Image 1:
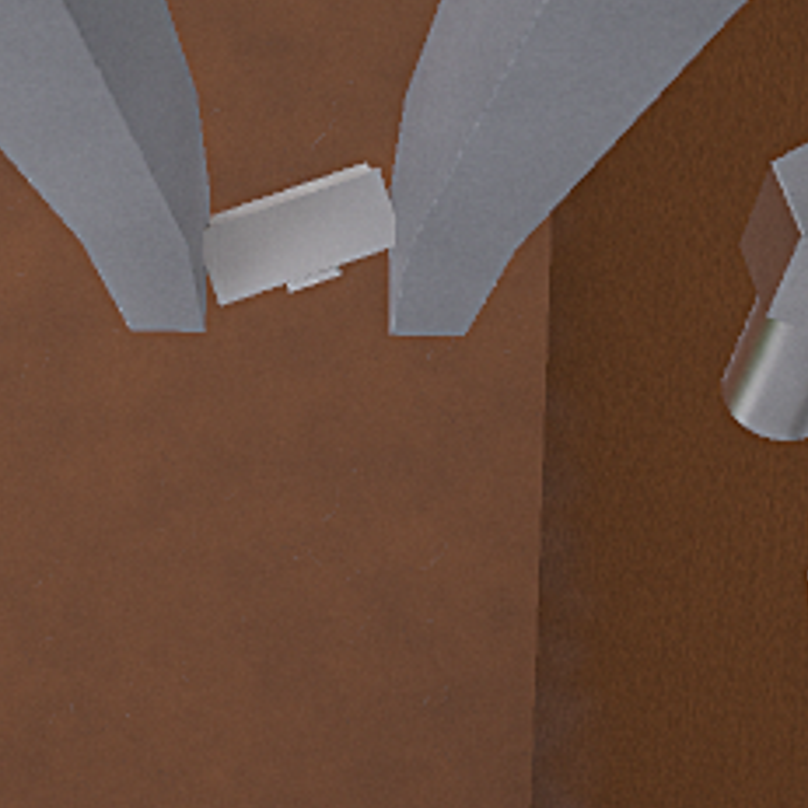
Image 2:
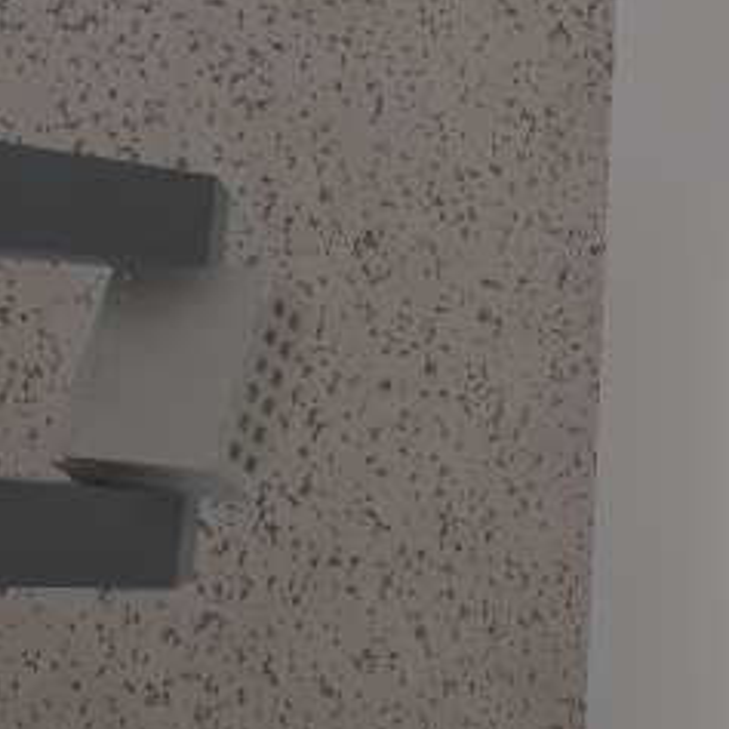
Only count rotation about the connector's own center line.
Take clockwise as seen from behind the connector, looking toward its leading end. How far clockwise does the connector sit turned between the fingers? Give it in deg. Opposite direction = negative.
-20
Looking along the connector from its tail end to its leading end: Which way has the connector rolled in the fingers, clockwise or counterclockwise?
counterclockwise
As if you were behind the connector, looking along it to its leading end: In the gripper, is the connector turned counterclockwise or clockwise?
counterclockwise
